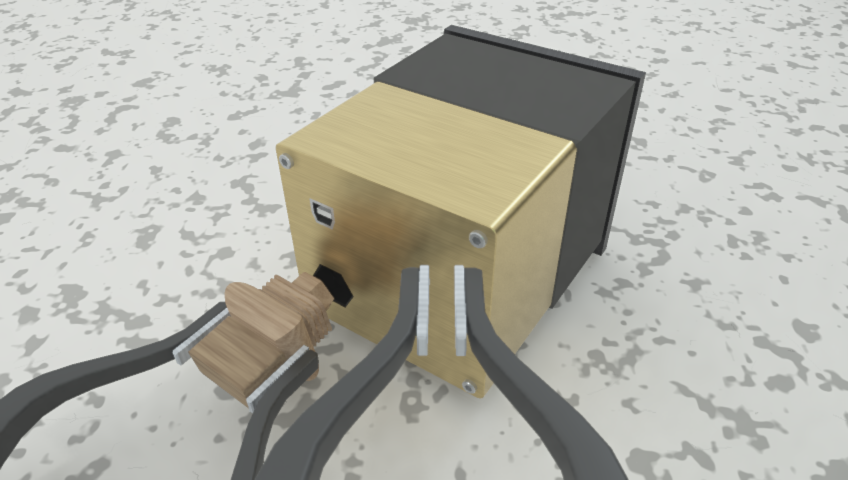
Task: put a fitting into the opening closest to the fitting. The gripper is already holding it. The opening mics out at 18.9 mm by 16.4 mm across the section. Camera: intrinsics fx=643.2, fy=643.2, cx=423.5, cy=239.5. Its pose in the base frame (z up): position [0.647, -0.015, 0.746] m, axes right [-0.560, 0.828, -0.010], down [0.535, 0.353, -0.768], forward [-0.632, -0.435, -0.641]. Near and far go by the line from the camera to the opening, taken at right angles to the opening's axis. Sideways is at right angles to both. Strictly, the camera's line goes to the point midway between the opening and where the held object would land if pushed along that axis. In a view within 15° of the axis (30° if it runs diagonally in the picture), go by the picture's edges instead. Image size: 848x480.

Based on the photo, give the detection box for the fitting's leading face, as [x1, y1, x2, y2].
[302, 272, 333, 305]

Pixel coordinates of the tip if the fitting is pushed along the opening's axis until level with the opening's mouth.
(324, 282)

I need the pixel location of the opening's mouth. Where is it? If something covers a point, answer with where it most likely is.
(332, 286)

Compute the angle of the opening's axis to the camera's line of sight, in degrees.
59 degrees

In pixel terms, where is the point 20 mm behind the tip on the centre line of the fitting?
(279, 324)

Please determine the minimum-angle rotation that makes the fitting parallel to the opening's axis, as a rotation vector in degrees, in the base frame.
[0, -7, 3]

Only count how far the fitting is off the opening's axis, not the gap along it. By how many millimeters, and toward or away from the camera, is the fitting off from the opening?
3 mm away from the camera.

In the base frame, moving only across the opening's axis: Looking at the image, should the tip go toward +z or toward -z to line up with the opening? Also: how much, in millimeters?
0 mm

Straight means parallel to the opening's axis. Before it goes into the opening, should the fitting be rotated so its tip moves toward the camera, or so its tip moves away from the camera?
It should be rotated so its tip moves away from the camera.

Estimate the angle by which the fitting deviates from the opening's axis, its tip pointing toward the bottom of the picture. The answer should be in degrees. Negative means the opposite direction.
-2

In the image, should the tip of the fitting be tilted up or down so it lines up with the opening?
down

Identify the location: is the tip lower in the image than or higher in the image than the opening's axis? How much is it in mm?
Higher, 3 mm

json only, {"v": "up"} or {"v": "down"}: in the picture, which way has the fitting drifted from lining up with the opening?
{"v": "up"}

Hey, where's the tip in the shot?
(317, 289)

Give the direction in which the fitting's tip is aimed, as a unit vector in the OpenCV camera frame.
[0.60, -0.61, 0.52]

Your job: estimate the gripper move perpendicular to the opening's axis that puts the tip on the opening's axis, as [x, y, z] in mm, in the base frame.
[0.0, 4.0, 0.3]

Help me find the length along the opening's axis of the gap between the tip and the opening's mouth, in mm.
4 mm

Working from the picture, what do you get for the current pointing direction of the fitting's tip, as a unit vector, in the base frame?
[-0.99, 0.06, 0.13]
